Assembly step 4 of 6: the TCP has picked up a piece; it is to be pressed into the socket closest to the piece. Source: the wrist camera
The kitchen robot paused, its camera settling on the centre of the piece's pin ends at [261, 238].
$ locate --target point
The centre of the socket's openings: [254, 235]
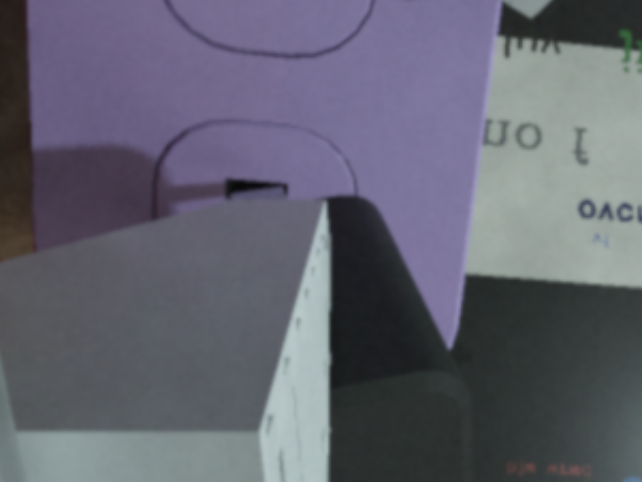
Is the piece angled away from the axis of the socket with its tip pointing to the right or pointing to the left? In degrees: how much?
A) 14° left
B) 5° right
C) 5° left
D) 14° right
A

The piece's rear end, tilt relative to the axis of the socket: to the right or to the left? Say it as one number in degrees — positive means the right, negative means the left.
14

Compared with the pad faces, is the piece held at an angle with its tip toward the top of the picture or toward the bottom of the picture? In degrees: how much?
up, 3°

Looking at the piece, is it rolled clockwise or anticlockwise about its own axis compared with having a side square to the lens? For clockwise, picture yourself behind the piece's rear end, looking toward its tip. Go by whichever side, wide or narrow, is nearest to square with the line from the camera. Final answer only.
clockwise

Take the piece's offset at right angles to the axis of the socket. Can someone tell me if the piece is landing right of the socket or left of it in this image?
It's landing right of it.

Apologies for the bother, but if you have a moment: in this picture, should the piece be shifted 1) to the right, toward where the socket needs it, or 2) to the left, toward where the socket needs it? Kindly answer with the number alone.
2

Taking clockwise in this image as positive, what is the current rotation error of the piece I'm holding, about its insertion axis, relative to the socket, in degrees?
-8°

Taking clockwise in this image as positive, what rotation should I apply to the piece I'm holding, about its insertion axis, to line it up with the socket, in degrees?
+8°

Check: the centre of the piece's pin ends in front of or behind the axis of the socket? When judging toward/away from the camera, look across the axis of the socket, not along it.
in front

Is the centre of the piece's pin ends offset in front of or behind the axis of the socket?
in front
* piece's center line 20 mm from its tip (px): [287, 324]
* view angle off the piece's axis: 30°
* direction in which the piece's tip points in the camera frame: [-0.33, -0.44, 0.84]
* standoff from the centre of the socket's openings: 3 mm
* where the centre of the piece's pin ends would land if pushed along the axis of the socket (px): [263, 228]
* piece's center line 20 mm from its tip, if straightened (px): [241, 323]
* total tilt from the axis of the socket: 15°
